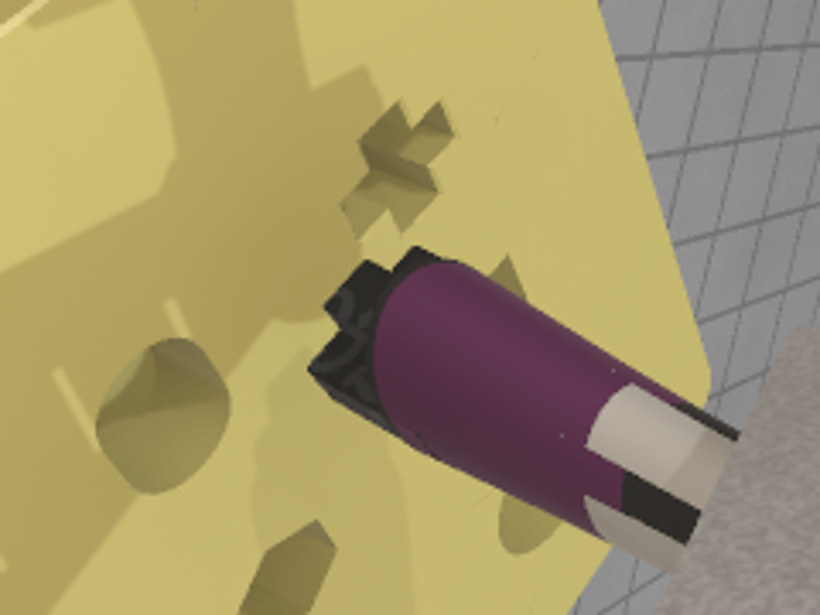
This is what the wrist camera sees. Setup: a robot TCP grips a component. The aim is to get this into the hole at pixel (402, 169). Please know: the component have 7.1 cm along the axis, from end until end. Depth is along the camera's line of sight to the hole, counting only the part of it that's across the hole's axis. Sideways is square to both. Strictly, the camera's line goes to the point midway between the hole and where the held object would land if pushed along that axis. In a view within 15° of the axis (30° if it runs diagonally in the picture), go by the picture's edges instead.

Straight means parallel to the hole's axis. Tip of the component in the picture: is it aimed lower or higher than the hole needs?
higher

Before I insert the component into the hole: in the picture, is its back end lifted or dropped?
Dropped

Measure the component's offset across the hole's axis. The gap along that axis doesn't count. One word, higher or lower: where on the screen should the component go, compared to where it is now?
higher

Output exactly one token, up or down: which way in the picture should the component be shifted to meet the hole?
up

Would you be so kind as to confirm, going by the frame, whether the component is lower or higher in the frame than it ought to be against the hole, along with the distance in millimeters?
Lower, 10.7 mm

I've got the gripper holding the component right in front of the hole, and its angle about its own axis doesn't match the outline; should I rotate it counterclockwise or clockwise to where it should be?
Rotate it 7.1° clockwise.

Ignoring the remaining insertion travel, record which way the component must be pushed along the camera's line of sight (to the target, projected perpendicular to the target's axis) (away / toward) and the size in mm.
Away, 5.0 mm

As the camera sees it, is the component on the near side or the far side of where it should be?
the near side
